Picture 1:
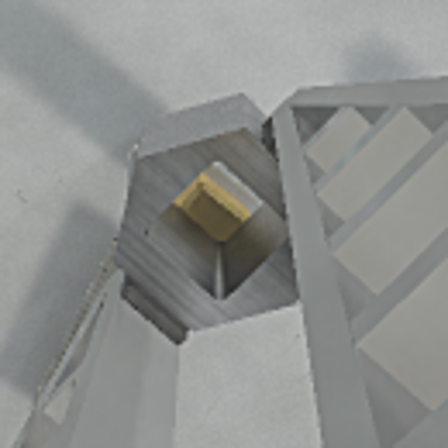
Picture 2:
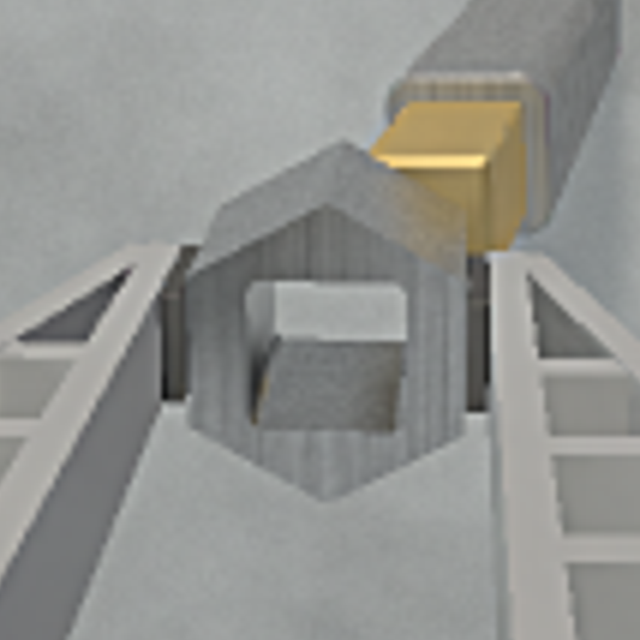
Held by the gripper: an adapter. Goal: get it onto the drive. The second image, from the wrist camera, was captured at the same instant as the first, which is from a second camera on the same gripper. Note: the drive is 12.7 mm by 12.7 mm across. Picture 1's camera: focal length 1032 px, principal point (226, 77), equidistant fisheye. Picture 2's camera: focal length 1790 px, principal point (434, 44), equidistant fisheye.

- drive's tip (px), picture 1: (208, 241)
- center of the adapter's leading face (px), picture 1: (219, 182)
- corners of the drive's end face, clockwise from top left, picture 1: (202, 189), (261, 235), (213, 293), (154, 247)
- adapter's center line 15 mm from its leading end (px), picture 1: (218, 213)
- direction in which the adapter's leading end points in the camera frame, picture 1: [0.00, -0.17, 0.99]
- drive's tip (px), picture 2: (425, 223)
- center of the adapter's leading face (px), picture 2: (343, 275)
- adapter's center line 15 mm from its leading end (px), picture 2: (332, 326)
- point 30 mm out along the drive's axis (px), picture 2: (354, 333)
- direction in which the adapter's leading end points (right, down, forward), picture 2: [0.01, -0.18, 0.98]
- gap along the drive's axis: 2.2 mm
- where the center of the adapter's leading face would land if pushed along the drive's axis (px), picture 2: (348, 267)
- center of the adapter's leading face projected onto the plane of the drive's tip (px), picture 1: (218, 180)
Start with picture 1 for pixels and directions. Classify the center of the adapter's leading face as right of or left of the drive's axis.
right
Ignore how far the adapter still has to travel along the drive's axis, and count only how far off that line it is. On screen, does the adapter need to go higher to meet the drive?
No
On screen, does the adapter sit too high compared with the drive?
Yes
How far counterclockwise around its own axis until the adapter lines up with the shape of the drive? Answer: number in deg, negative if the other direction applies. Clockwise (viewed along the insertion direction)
+4
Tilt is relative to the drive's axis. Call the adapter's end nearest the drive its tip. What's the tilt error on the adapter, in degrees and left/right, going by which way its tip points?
6° right
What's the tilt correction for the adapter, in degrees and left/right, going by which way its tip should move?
6° left
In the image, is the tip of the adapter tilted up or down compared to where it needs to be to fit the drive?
up
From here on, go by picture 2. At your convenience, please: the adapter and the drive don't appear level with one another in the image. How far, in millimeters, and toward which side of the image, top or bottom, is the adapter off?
Toward the bottom, 4.9 mm
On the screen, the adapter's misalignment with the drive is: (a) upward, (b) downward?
(b) downward
